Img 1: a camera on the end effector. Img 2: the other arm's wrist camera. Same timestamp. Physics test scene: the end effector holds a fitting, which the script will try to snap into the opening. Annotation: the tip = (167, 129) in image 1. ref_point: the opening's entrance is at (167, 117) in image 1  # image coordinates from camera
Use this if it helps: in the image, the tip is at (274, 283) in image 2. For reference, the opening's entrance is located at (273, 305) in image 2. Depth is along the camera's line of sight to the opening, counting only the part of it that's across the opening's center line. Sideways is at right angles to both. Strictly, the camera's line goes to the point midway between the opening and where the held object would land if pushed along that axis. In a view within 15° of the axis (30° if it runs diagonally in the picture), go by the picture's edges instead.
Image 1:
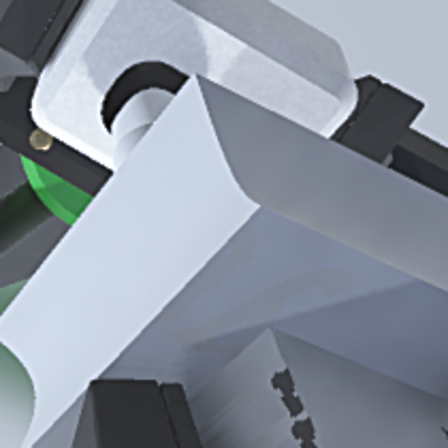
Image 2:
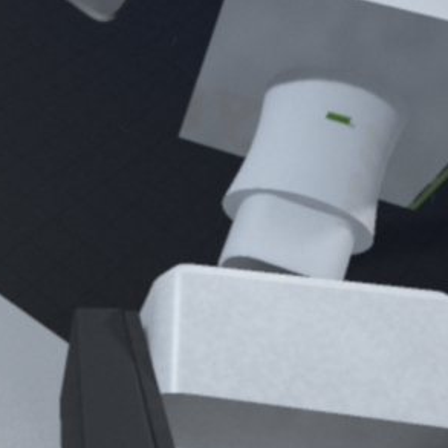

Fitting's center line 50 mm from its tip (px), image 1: (292, 427)

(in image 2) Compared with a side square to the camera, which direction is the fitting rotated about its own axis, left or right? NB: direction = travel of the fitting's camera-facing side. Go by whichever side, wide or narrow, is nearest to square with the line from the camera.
Right

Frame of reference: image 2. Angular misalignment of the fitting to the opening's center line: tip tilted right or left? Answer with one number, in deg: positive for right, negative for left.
-16
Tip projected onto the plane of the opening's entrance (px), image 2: (275, 304)
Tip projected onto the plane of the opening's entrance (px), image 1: (167, 120)
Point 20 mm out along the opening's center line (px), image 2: (270, 169)
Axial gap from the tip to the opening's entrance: 2.9 mm
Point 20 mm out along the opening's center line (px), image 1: (165, 186)
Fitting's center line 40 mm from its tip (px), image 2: (352, 50)
